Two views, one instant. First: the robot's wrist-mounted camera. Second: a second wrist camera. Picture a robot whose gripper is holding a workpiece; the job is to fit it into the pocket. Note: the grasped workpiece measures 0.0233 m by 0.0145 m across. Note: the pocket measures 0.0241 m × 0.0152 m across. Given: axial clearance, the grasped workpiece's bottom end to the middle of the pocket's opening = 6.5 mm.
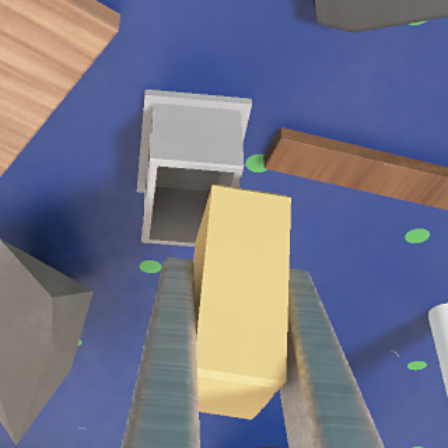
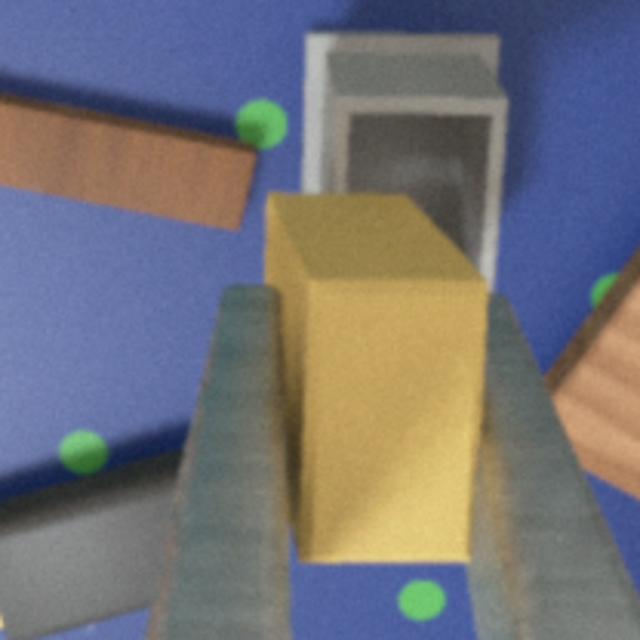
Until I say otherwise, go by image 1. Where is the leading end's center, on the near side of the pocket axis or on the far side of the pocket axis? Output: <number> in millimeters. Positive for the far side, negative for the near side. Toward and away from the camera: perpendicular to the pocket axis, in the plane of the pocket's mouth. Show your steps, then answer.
Image 1: leading end at (240, 216), pocket at (189, 207)
Image 2: leading end at (330, 301), pocket at (414, 218)
Let g be the gap along the axis, d the offset away from image 1's camera, and s the offset to the right in image 1
s ≈ 10.2 mm
In image 1 it looks 1.5 mm out along the axis: 0.78 g + 0.63 d - 0.03 s = 1.5
In image 2 it looks 5.6 mm out along the axis: 0.42 g - 0.89 d - 0.18 s = 5.6
Solving: g = 6.6 mm, d = -5.3 mm
Answer: -5.3

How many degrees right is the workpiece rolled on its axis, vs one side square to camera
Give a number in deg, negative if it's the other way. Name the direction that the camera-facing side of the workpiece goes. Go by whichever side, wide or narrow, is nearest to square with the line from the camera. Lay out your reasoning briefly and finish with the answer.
Across its leading end, its midline runs from (208, 211) to (271, 221)
Square to the camera, that would run from (208, 214) to (272, 219)
So it's rolled about 8° right
Answer: 8

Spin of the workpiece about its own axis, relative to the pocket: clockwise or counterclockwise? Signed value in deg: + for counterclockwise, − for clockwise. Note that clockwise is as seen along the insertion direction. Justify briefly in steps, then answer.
Across its leading end, its midline runs from (208, 211) to (271, 221)
Matched to the pocket, that would run from (208, 212) to (272, 221)
So it's rolled about 1° clockwise
Answer: -1

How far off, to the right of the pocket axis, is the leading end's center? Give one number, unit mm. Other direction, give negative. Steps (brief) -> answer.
Leading end at (240, 216), pocket at (189, 207)
Gap along the axis ≈ 6.5 mm
Pushed straight in, it lands at (239, 191)
Its miss has a component of 49.9 px right
Scale that way ≈ 4.88 px/mm
Offset = 49.9 / 4.88 = 10.2 mm
Answer: 10.2

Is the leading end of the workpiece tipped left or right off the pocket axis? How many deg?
Right, 6 deg

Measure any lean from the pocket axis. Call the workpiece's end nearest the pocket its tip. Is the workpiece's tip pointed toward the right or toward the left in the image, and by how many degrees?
Toward the right, 6°

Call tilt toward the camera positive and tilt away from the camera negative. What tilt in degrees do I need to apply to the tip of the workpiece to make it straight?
-10°

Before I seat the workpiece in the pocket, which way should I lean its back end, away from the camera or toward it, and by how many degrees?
Toward the camera, by 10 degrees.
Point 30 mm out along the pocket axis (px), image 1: (187, 339)
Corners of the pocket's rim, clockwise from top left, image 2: (349, 112), (492, 114), (477, 320), (340, 318)
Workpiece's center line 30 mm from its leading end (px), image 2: (384, 405)
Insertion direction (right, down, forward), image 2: [-0.01, -0.28, 0.96]
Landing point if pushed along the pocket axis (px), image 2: (326, 273)

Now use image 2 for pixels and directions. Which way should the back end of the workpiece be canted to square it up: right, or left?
It should be canted left.

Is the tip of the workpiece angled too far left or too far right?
Too far left
